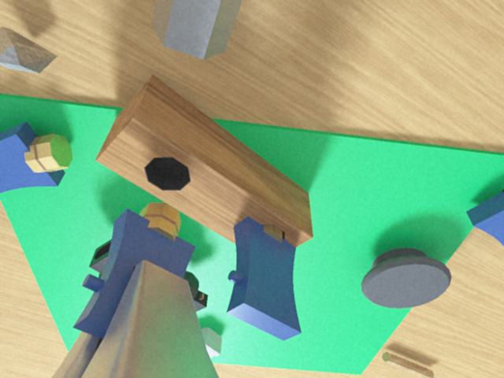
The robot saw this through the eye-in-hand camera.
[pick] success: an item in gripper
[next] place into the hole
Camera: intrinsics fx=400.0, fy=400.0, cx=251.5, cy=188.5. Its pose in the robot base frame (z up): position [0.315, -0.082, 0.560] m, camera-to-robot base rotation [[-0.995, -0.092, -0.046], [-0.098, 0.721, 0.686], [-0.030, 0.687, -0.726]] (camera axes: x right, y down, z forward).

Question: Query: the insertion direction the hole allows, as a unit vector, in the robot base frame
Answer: [0.00, 0.00, -1.00]
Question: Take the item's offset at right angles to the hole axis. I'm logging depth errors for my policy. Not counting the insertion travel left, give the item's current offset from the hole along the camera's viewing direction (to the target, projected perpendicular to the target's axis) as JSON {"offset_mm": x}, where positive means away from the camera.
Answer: {"offset_mm": 13.1}
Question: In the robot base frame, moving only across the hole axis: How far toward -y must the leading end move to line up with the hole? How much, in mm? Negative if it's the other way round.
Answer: 13.2
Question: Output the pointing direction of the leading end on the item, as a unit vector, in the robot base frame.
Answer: [-0.01, 0.00, -1.00]
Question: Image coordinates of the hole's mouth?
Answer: (167, 174)
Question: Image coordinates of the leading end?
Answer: (161, 215)
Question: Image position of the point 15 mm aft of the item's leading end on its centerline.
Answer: (153, 245)
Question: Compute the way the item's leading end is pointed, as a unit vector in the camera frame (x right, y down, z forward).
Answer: [0.04, -0.68, 0.73]
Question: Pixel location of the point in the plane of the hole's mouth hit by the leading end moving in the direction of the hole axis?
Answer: (165, 198)
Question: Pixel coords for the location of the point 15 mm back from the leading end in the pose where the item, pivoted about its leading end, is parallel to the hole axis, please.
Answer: (153, 245)
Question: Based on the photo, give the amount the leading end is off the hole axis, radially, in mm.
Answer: 13.3 mm
